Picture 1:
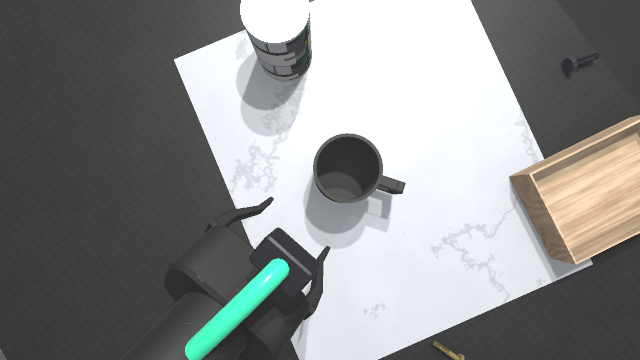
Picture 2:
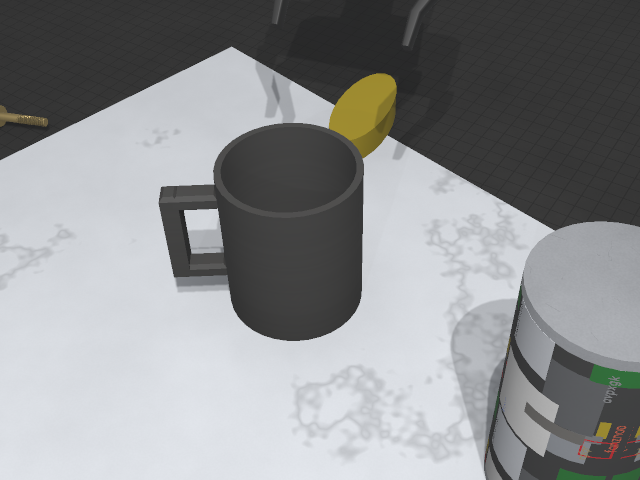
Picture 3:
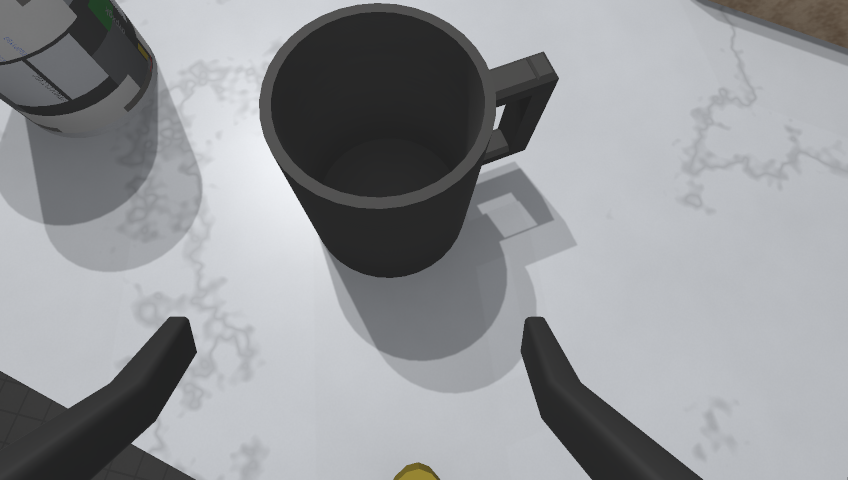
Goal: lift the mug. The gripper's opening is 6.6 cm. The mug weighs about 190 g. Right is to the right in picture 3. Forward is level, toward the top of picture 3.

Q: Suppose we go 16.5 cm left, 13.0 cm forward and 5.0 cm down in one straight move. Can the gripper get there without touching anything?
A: No.
